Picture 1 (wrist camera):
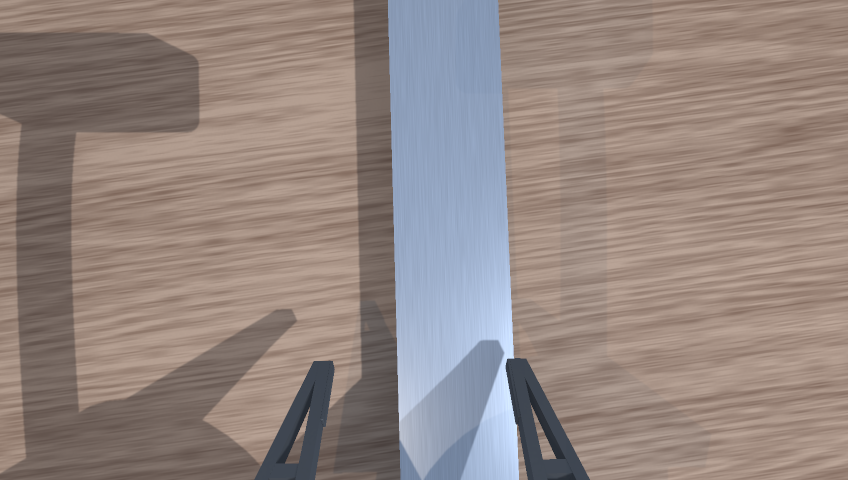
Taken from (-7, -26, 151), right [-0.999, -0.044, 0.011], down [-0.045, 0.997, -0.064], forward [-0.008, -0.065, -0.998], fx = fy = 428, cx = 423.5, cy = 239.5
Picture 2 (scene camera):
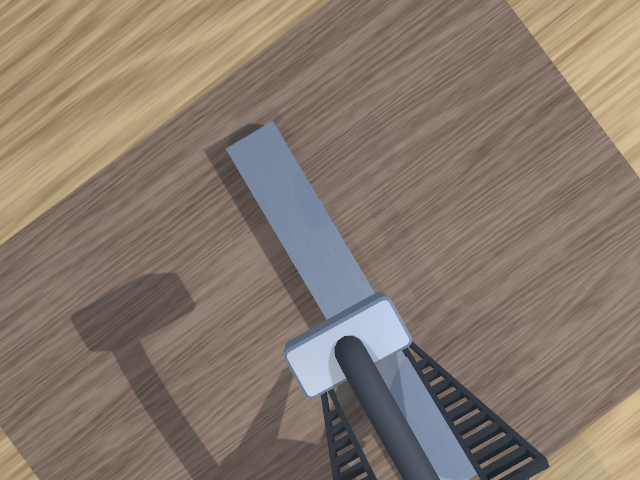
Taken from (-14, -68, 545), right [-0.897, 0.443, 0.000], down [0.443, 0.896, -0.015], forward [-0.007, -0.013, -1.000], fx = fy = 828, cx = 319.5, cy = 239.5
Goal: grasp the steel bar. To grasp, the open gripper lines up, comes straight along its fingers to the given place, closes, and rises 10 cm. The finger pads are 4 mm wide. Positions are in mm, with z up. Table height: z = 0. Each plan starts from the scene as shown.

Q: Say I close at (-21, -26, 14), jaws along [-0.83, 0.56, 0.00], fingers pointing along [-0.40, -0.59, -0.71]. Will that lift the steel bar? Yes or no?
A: No

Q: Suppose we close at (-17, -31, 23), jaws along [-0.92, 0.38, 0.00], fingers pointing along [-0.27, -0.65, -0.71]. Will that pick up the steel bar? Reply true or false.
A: false
